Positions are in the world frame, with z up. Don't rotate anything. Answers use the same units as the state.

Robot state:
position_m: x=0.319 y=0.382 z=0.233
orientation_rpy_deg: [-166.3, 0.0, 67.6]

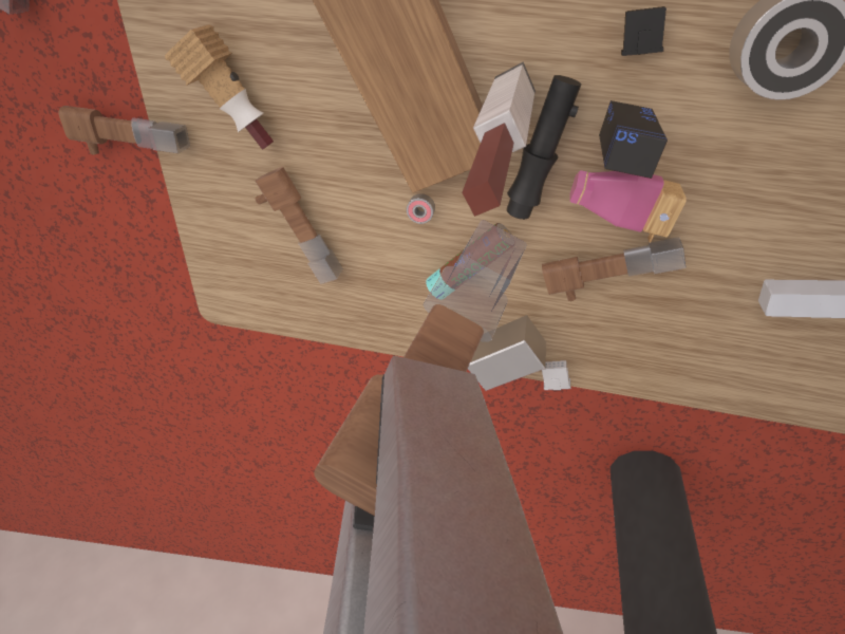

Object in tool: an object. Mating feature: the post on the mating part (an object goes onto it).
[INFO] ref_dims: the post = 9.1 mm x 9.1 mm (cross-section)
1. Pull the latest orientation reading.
[-166.3, 0.0, 67.6]
